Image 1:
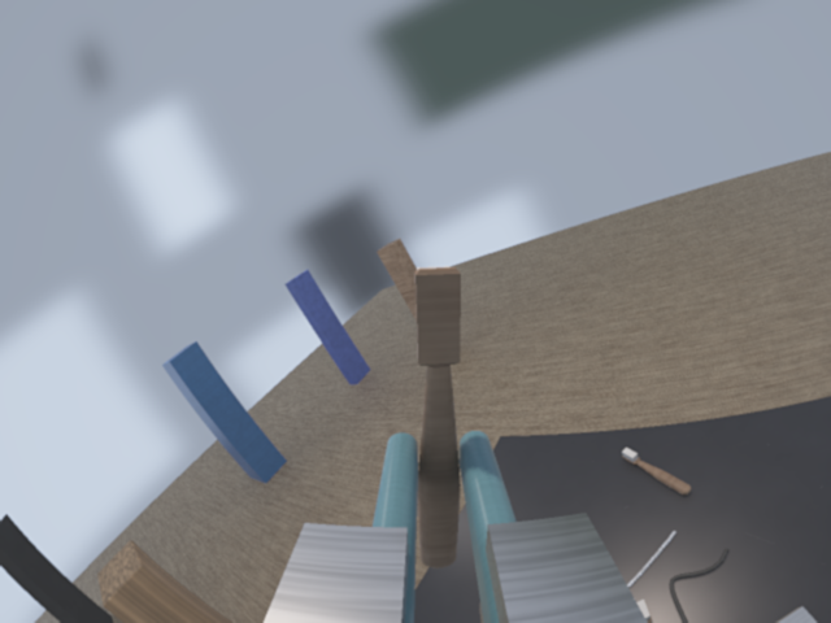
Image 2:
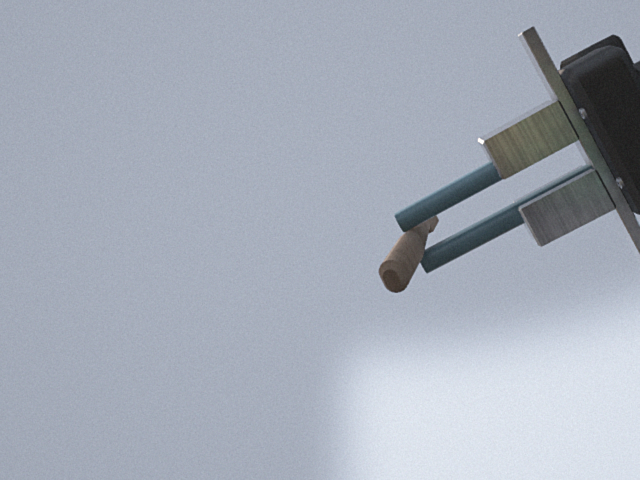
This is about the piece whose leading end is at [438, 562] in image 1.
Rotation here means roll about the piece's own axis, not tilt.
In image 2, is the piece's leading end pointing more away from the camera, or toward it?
Toward
